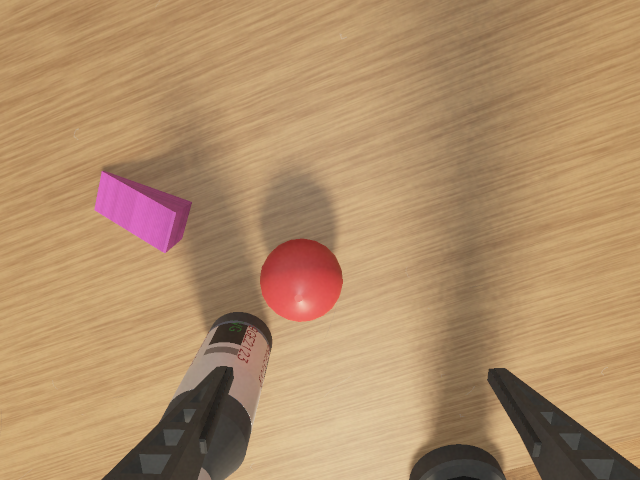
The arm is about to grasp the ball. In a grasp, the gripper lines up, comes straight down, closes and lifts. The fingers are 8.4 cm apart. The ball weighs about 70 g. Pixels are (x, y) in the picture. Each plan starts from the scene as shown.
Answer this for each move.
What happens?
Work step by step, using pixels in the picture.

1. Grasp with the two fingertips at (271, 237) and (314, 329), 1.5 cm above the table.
Way in: clear.
The fingers overlap it by 4.4 cm from their tips.
Width at the pads: 5.6 cm
Once gripped, the pads press on it about 25° from head-on.
Weight: about 70 g
Center of mass: (301, 279), 1.1 cm horizontally from the middle of where it's gripped
The pads can hold that.
Answer: It's held firmly, and lifts cleanly.

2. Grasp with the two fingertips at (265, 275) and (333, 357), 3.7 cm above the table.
Way in: a finger hits the ball at (265, 278).
Answer: A finger hits the ball on the way in.

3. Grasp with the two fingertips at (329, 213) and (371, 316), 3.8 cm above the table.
Way in: clear.
Between the pads: nothing. They close 0.7 cm to the side of it.
Answer: The fingers miss it, and close on air.
